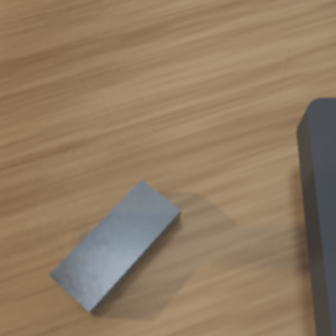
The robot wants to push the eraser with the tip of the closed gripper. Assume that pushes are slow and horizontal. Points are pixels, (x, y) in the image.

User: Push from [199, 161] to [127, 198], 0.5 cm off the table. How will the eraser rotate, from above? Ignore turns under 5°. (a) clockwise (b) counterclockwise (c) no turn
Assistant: b
